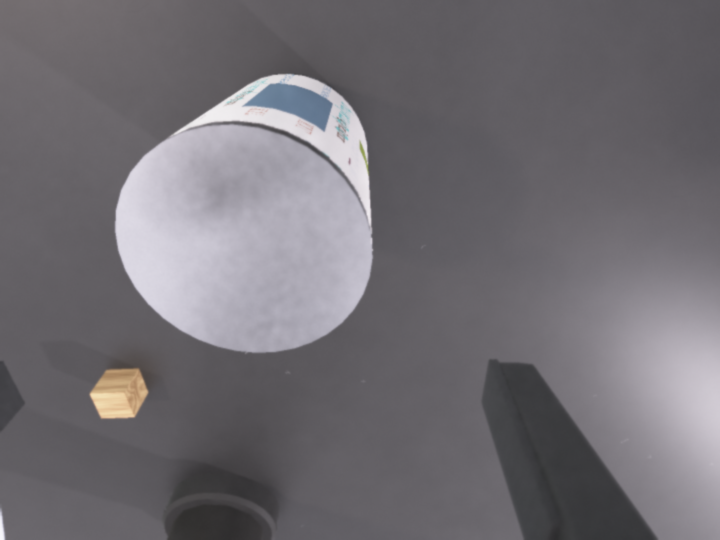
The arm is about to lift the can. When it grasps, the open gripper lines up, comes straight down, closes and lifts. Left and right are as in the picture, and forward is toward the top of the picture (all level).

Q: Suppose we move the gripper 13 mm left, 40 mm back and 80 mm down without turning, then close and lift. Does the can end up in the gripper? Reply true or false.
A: false

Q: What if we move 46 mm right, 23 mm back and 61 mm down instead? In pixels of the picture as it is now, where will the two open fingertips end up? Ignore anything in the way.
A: (294, 304) and (566, 303)

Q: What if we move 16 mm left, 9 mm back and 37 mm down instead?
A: (60, 310) and (392, 309)

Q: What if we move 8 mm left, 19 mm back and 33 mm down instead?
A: (90, 347) and (419, 346)
